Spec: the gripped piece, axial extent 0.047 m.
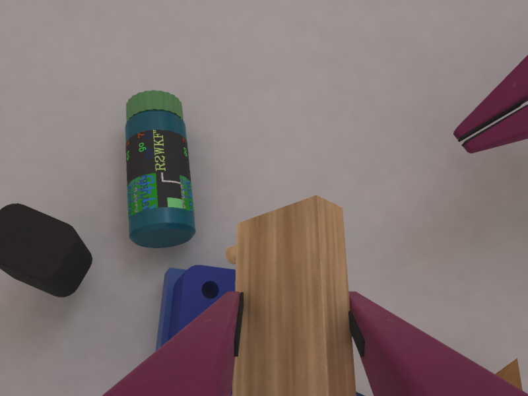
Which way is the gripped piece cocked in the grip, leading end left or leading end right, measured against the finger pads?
Left

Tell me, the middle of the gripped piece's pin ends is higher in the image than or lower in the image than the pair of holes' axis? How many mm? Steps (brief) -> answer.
Leading end at [229, 312], pair of holes at [206, 340]
Gap along the axis ≈ 30.6 mm
Pushed straight in, it lands at [206, 324]
Its miss has a component of 14.8 px up in the image
Scale that way ≈ 2.46 px/mm
Offset = 14.8 / 2.46 = 6.0 mm
So: 6.0 mm higher

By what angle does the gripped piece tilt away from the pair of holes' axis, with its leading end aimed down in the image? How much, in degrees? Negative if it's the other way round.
-11

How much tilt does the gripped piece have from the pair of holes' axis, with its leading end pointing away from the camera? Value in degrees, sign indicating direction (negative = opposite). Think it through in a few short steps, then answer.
Leading end at [229, 312]
30 mm back along its center line: [292, 301]
If it were straight, that would be at [259, 295]
The difference has a component of 31.1 px away from the camera
At about 2.87 px/mm, that's 31.1 / 2.87 = 10.8 mm
Its rear end leans asin(10.8 / 30) = 21° that way, so its leading end points towards the camera
So: -21

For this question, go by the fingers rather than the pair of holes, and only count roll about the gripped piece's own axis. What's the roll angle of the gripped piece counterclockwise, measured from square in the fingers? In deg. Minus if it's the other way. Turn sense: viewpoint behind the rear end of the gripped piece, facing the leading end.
0

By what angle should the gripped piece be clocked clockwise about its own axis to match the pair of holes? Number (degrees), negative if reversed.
+1

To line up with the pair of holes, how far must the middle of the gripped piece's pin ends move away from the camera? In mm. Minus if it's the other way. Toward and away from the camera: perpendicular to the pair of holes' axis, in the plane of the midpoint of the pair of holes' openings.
-2.7

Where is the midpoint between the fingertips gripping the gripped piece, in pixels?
[291, 298]

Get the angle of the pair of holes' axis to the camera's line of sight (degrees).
17

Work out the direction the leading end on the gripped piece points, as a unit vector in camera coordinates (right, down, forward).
[-0.72, 0.28, 0.63]

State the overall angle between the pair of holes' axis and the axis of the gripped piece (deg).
24
